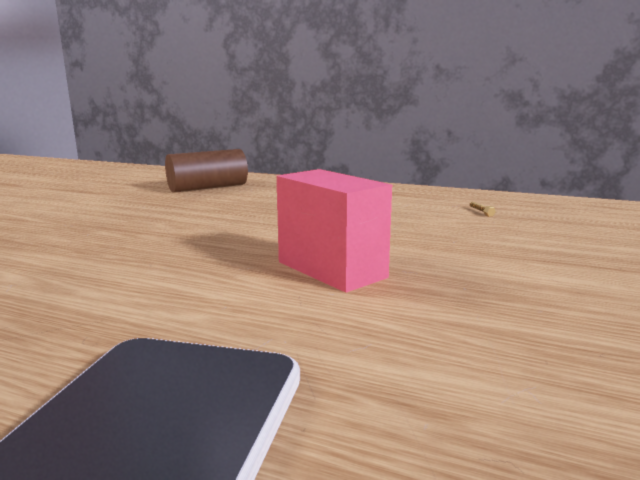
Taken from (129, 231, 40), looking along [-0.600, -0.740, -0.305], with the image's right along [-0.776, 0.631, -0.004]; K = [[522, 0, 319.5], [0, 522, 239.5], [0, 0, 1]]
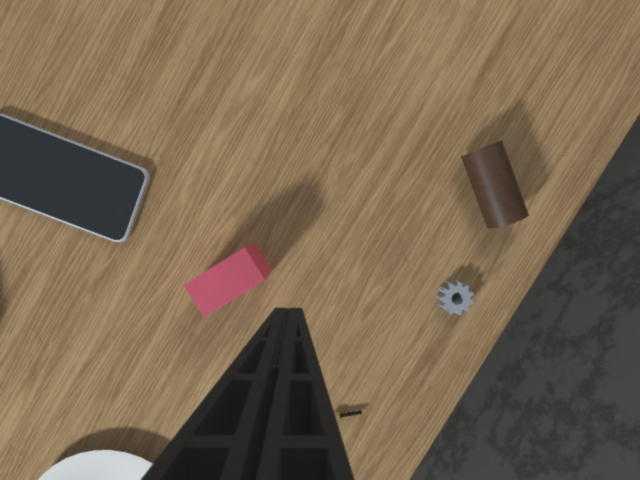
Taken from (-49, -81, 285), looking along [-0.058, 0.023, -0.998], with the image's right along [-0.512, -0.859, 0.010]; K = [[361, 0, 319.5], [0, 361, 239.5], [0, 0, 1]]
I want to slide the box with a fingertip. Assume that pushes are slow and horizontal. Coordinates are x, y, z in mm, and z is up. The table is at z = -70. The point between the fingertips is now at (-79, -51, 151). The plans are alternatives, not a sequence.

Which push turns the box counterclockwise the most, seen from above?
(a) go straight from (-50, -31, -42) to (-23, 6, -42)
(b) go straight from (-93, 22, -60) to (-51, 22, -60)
(a)
